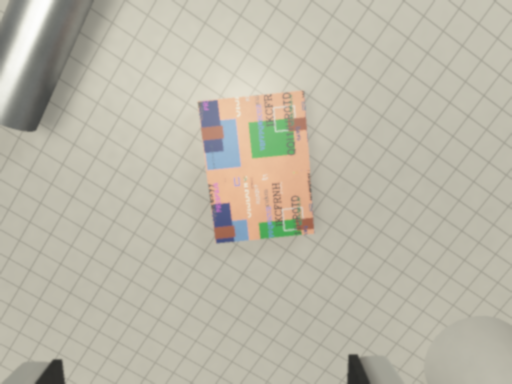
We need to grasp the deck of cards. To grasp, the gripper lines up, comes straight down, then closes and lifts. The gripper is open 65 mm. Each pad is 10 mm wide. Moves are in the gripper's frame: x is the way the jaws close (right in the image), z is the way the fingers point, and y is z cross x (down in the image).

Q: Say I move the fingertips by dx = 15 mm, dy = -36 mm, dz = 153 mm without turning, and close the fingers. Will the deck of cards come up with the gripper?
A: Yes

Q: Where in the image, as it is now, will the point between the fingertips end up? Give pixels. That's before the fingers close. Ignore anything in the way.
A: (256, 146)

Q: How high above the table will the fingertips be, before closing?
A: 8 mm

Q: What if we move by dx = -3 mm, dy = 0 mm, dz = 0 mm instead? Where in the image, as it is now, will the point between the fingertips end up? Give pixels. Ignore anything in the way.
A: (193, 373)

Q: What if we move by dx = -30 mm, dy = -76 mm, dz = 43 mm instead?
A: (110, 50)
